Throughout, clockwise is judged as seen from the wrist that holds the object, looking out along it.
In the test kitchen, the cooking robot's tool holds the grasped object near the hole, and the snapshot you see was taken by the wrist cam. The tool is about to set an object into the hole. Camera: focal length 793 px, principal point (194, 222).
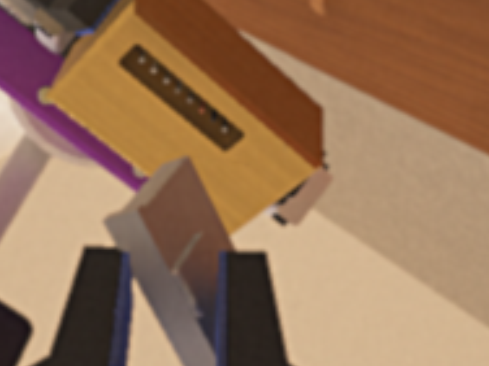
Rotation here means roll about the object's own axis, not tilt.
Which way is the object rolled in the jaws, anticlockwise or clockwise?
anticlockwise
